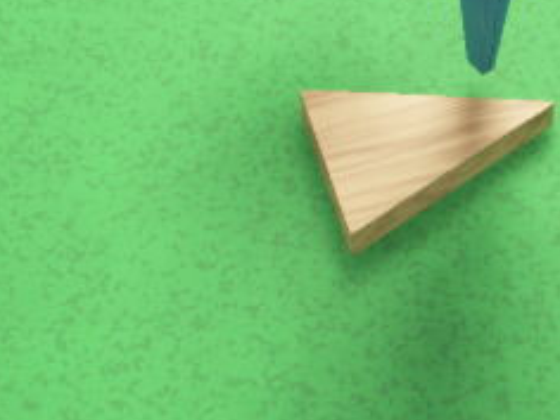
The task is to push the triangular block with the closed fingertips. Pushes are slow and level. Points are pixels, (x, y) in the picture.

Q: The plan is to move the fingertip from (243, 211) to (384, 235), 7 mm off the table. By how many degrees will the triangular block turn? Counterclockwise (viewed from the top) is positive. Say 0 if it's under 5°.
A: 21
